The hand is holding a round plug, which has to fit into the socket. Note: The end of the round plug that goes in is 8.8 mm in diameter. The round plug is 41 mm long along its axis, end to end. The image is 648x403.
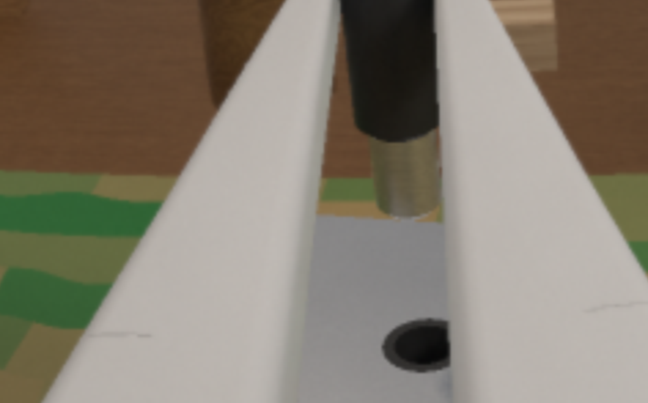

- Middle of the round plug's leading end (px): x=410, y=208
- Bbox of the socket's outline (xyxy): [394, 325, 457, 364]
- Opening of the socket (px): x=425, y=344
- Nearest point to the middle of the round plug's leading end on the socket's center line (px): x=410, y=207
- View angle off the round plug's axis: 58 degrees
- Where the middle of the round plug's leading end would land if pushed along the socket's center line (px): x=425, y=344
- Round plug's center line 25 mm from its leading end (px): x=392, y=39
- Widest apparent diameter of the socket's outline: 63 px
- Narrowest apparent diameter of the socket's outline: 38 px
